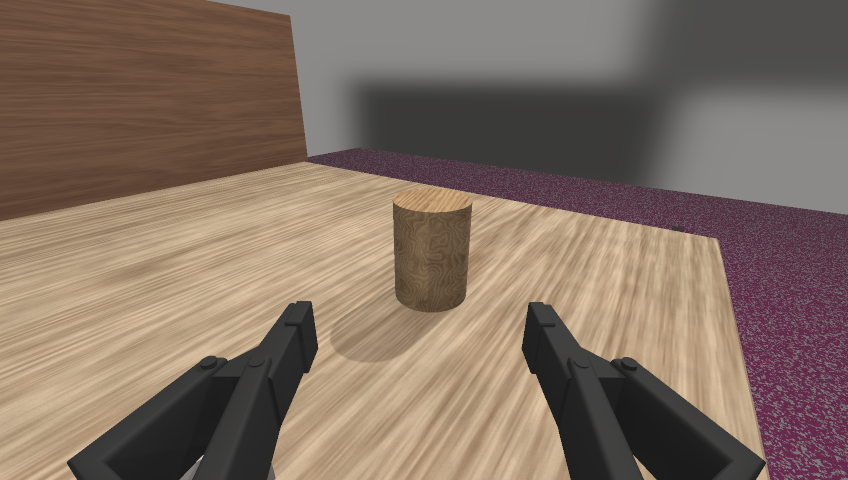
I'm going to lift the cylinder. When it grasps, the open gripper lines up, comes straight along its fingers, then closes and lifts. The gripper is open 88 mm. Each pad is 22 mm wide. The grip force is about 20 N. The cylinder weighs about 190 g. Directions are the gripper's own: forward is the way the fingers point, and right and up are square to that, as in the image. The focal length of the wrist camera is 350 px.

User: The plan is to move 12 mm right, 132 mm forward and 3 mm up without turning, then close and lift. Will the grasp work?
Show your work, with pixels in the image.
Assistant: Open fingertips: (378, 213) and (493, 214)
Their height above the table: 88 mm
Way in: clear.
The fingers overlap it by 4 mm from their tips.
They meet a corner or a slope.
That's too steep for friction to hold.
Answer: No
